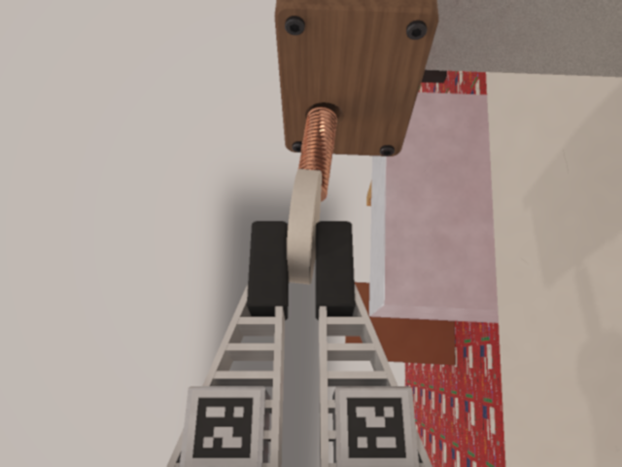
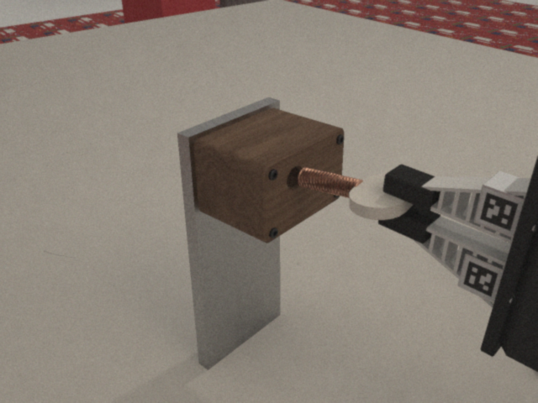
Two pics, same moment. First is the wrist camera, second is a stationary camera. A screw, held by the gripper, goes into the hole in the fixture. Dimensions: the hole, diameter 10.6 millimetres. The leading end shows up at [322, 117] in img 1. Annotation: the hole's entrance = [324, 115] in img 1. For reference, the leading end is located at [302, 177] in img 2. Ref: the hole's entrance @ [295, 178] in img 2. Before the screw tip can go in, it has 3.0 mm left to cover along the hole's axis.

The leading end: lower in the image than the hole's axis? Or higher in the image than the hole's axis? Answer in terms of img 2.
higher
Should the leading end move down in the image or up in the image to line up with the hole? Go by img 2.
down
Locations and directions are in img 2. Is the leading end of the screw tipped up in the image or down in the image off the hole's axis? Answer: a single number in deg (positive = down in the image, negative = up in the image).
+7
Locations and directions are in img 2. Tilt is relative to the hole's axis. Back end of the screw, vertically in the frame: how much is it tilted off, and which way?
7°, up
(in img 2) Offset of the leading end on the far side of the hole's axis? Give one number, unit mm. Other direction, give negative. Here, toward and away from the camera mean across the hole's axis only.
+1.7
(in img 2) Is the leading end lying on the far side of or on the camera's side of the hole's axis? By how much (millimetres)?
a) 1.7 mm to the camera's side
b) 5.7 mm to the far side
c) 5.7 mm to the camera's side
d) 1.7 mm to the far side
d
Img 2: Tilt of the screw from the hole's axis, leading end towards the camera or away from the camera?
towards
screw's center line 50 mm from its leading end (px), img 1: [302, 250]
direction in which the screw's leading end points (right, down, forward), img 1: [0.12, -0.84, 0.52]
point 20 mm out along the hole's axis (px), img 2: [328, 190]
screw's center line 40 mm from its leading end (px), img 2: [377, 194]
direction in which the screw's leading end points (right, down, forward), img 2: [-0.80, -0.21, 0.55]
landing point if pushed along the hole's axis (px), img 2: [298, 175]
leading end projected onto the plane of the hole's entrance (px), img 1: [322, 110]
